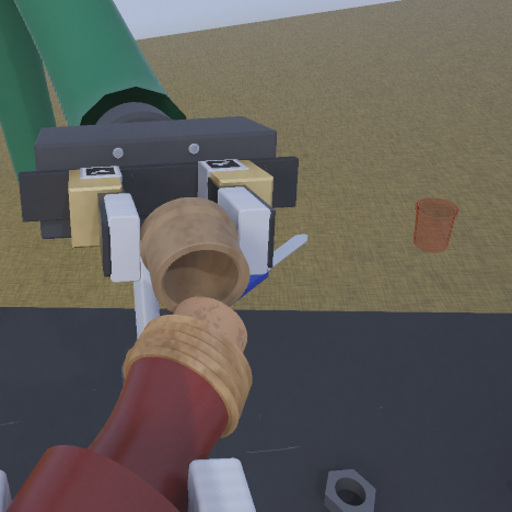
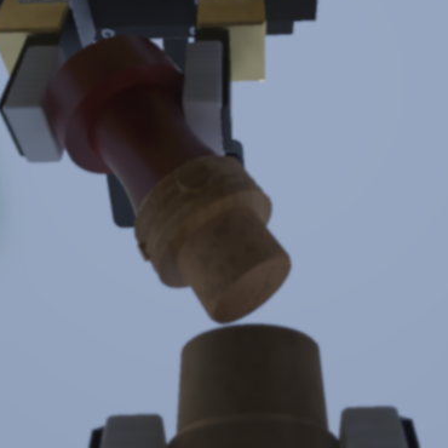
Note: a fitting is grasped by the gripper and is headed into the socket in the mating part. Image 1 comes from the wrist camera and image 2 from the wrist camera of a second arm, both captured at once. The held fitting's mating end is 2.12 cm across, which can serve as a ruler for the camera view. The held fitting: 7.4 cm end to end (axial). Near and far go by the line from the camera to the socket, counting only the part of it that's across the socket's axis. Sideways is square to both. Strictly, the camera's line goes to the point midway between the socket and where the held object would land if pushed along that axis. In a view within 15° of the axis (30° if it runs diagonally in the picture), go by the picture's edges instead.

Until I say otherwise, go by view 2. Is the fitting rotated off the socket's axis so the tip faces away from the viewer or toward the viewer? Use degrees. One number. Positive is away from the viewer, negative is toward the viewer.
+1
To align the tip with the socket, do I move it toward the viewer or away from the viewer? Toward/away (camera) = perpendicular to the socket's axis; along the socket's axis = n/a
Away
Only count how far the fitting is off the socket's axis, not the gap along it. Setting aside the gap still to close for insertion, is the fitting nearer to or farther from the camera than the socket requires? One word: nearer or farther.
nearer
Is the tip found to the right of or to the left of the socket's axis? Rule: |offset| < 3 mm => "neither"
neither
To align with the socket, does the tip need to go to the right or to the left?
Left
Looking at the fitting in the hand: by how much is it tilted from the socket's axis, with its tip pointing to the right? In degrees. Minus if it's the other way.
+33
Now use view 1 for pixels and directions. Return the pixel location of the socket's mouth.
(201, 281)
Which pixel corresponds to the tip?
(211, 324)
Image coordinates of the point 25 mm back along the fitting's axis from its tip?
(179, 390)
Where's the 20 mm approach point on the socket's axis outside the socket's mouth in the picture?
(219, 332)
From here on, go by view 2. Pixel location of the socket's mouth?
(250, 352)
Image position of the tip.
(253, 291)
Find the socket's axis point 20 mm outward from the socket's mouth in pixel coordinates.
(247, 264)
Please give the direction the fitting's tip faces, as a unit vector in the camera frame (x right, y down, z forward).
[0.55, 0.57, -0.60]
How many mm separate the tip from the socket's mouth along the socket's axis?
9 mm
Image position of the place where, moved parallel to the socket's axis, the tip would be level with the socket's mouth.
(255, 336)
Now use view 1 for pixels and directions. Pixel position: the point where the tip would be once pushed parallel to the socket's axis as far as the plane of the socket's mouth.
(203, 301)
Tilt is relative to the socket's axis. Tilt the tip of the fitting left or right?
Left
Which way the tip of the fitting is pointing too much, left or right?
It points too much to the right.
